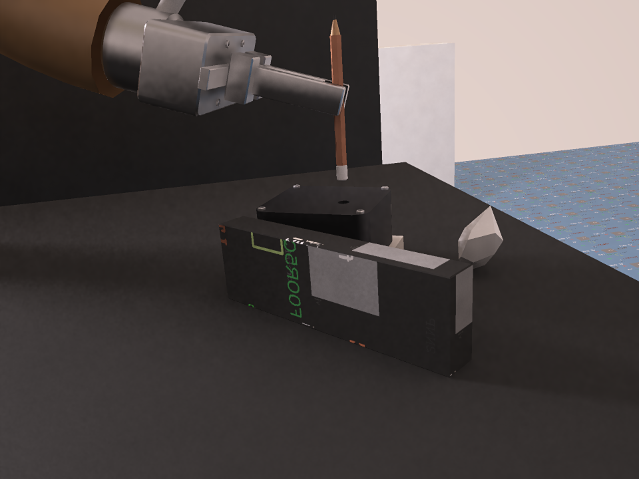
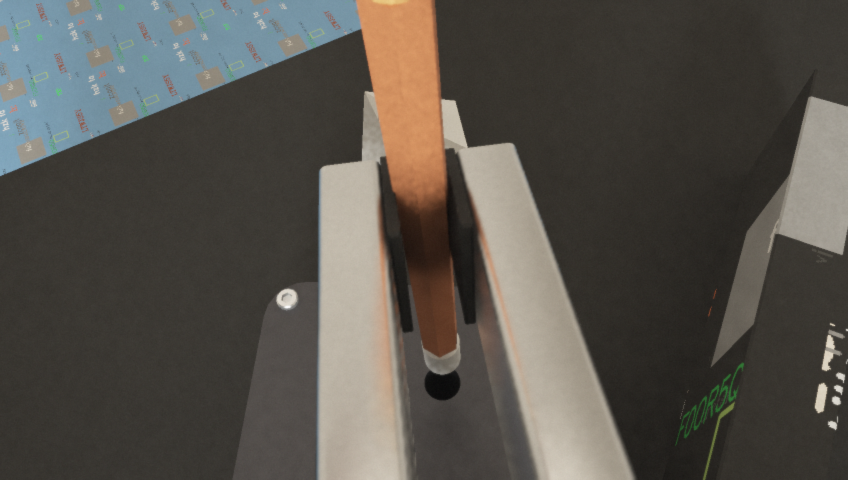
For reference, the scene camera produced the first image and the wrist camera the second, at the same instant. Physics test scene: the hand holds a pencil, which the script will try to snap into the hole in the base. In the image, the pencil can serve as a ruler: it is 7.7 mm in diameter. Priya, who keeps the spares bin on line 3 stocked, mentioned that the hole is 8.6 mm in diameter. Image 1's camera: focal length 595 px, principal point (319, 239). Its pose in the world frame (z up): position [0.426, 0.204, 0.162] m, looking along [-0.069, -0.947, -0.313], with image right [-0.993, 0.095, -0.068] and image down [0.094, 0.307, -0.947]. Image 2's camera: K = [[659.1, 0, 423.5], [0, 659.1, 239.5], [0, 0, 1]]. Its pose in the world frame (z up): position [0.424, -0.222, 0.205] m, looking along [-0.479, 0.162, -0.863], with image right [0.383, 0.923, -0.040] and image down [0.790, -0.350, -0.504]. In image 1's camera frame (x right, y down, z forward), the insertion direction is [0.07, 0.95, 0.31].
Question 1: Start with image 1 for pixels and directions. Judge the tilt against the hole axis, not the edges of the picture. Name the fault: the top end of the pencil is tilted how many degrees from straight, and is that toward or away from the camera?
1.6 degrees away from the camera
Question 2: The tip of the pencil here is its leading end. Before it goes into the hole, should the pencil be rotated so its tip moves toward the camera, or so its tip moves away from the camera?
It should be rotated so its tip moves away from the camera.
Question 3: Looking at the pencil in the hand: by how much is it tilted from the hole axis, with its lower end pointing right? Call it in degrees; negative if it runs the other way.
-0.6
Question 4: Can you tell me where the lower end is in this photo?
(342, 180)
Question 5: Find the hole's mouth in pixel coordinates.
(343, 202)
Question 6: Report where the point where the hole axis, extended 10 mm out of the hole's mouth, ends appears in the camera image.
(342, 188)
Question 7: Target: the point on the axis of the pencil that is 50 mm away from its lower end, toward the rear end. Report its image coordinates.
(338, 107)
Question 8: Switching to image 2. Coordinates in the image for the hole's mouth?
(442, 382)
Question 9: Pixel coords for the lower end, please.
(442, 358)
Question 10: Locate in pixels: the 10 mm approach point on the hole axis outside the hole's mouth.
(441, 368)
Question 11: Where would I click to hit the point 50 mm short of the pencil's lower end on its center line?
(427, 242)
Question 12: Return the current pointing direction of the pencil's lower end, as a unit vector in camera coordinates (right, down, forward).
[0.07, 0.50, 0.86]
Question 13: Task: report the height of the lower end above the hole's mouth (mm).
16.2 mm
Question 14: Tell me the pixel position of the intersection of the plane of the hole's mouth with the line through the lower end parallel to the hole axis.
(443, 382)
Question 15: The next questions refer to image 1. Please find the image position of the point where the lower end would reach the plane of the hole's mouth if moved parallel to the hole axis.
(343, 202)
